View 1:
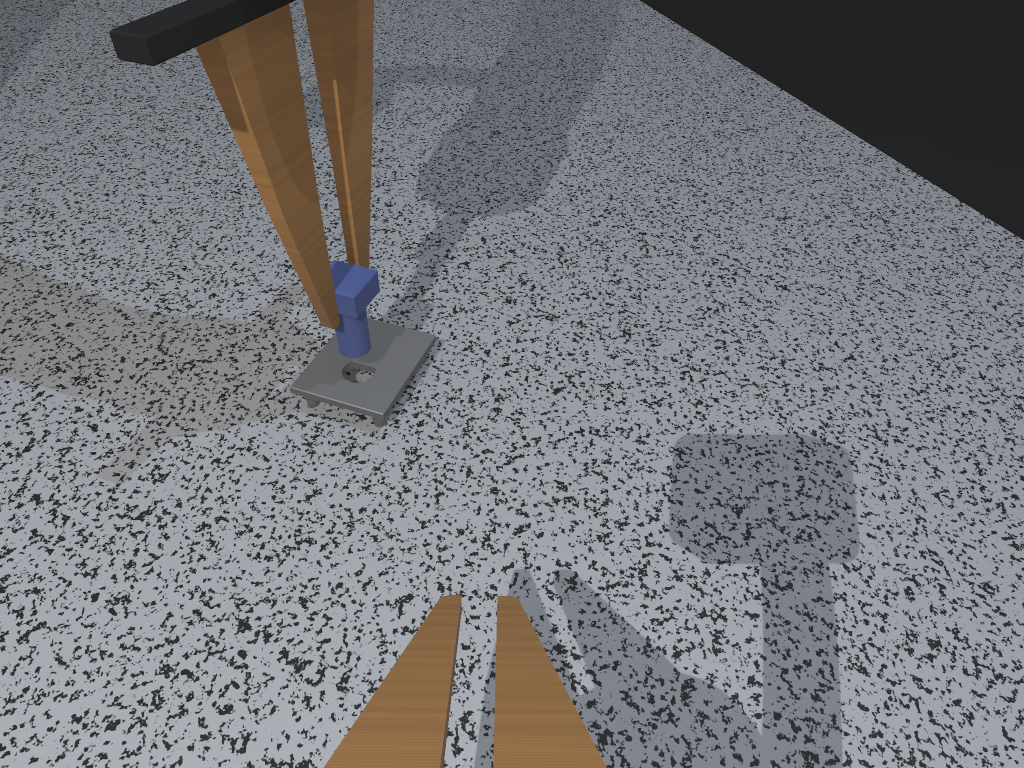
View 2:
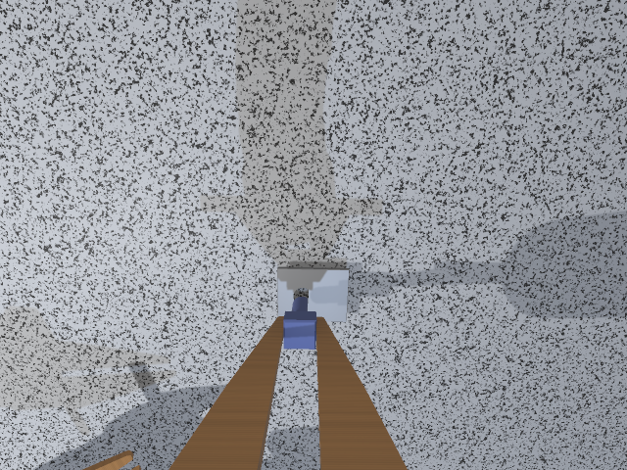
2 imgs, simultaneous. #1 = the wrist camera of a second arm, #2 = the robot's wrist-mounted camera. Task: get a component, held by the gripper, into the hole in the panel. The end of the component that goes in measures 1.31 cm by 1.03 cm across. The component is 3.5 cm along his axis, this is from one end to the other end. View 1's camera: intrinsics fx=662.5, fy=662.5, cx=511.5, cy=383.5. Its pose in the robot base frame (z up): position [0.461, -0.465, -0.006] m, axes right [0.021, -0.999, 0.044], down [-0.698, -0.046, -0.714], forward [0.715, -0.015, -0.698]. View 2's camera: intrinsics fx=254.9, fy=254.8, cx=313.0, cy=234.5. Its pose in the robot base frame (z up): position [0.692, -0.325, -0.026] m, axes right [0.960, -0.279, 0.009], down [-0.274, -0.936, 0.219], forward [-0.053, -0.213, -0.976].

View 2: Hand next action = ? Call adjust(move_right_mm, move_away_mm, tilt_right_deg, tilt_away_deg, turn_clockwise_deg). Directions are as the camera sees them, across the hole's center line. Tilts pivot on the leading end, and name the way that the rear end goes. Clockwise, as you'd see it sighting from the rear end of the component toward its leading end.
adjust(0.0, 0.0, 0, 0, 0)

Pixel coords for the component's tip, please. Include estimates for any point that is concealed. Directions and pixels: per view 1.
(355, 348)

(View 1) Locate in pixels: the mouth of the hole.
(358, 370)

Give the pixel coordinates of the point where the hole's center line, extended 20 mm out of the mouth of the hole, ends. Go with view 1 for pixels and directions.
(352, 334)

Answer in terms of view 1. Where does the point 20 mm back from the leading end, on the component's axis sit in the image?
(348, 309)

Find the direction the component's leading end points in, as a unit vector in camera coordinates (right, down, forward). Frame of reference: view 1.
[-0.04, 0.71, 0.70]

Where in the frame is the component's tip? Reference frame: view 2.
(302, 304)

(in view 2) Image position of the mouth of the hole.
(302, 296)

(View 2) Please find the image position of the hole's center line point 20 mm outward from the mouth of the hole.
(301, 310)

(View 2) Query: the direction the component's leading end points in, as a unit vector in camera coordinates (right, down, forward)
[-0.01, -0.22, 0.98]

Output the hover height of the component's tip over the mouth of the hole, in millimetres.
12.7

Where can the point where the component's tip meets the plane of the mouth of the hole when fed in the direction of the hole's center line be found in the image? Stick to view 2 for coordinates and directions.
(302, 296)

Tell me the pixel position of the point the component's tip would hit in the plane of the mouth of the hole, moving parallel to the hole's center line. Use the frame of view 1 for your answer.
(358, 370)
